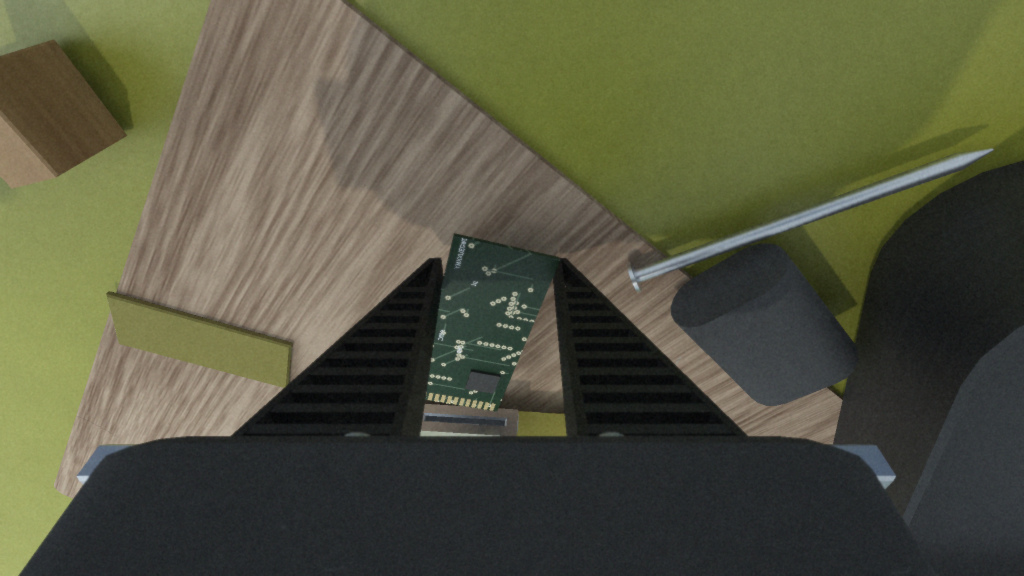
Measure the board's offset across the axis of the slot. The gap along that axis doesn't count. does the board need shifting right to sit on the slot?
yes

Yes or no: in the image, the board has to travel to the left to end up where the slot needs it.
No

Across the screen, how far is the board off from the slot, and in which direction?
2 mm to the left

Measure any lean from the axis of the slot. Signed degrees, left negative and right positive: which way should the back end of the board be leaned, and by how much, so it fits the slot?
-15°

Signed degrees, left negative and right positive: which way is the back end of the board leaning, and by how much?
+15°

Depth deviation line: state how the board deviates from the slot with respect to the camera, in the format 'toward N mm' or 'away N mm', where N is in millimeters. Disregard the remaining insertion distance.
toward 1 mm

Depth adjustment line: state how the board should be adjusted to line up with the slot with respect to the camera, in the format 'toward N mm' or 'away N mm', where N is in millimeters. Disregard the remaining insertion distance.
away 1 mm

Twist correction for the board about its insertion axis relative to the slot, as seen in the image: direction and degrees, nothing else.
clockwise 4°

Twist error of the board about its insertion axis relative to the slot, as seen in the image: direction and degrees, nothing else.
counterclockwise 4°

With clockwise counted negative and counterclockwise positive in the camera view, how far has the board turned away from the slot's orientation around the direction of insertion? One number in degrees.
+4°
